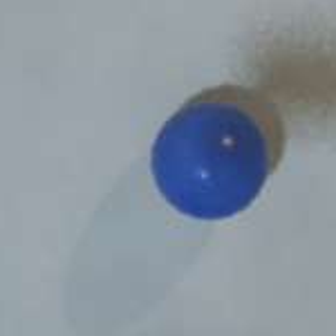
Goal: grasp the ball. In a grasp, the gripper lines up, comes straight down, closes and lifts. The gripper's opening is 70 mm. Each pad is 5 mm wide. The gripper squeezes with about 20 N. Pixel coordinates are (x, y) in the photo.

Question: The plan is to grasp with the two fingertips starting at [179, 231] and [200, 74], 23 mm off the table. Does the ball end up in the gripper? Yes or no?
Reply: Yes
